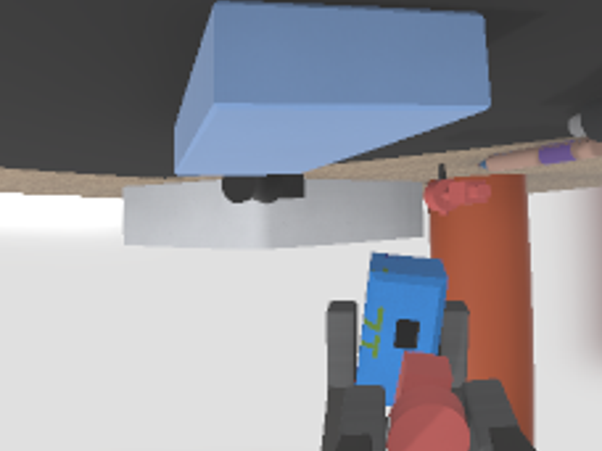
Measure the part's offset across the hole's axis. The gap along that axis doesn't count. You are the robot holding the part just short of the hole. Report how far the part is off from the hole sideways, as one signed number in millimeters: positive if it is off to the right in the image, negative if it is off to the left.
+2 mm
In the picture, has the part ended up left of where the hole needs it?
No
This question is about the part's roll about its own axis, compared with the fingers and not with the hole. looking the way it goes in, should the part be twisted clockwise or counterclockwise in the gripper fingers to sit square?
counterclockwise
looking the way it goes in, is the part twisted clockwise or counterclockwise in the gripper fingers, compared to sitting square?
clockwise
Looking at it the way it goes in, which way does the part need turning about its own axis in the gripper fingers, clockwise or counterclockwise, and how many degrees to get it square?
12° counterclockwise
